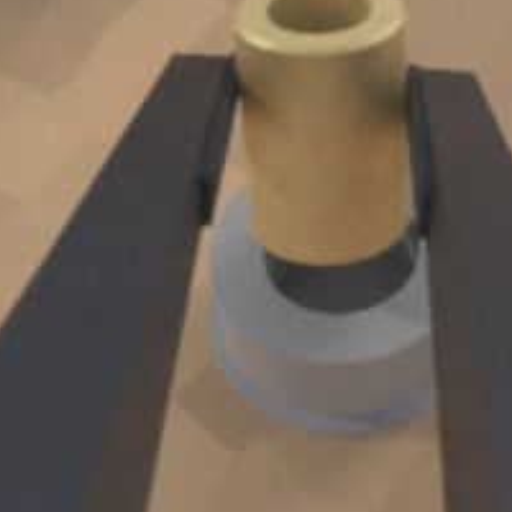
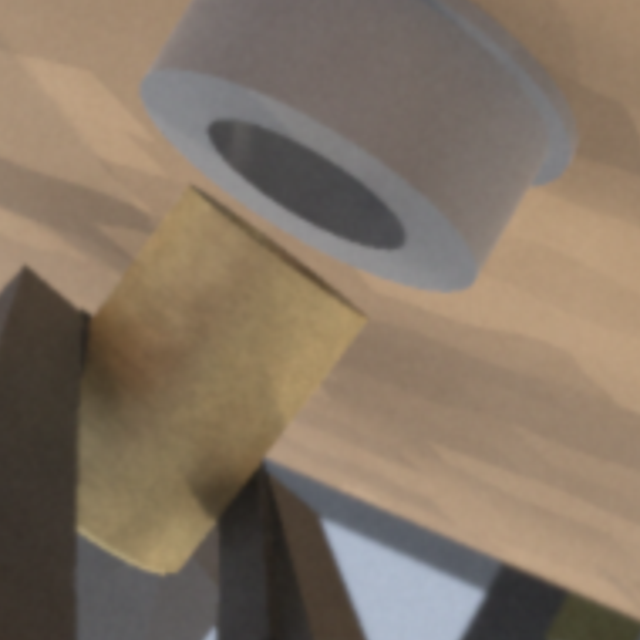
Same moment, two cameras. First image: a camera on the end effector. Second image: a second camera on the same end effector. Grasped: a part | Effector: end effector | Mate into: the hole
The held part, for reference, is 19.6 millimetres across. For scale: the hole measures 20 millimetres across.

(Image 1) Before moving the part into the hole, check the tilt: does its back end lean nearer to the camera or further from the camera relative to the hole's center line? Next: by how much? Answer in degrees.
Further, 18°

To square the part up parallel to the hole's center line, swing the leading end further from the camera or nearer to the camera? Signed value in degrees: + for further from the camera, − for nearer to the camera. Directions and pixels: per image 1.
+18

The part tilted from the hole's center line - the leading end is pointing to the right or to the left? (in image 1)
Left

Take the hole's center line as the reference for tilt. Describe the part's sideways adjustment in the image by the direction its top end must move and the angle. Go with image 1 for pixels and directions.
Left, 4°

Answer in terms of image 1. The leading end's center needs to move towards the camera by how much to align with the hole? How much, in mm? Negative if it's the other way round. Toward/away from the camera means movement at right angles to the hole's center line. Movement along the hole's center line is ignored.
+0.4
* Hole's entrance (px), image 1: (341, 248)
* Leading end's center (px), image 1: (329, 217)
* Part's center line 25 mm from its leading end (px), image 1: (320, 38)
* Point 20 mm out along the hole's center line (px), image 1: (328, 146)
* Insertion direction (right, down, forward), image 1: [0.05, 0.65, 0.76]
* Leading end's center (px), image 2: (279, 251)
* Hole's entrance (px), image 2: (306, 186)
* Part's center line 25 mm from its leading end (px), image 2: (112, 477)
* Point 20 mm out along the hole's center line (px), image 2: (191, 380)
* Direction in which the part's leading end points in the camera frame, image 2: [0.60, -0.79, -0.16]
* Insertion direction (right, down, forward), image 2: [0.50, -0.86, 0.13]
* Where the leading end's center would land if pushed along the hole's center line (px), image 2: (314, 192)
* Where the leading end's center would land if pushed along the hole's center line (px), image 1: (333, 246)
